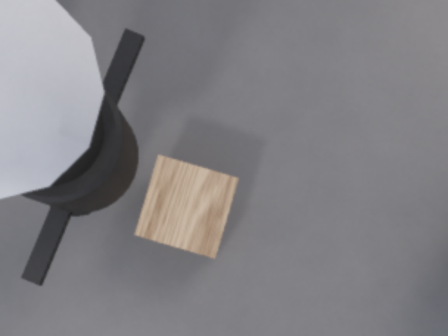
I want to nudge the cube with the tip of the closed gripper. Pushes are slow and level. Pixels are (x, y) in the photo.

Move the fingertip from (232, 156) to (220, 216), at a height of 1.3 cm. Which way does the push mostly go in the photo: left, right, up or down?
down

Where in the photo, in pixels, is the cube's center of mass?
(188, 209)

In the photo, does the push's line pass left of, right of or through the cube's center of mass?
Right of it

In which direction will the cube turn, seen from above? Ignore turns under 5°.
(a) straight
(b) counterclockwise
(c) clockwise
c
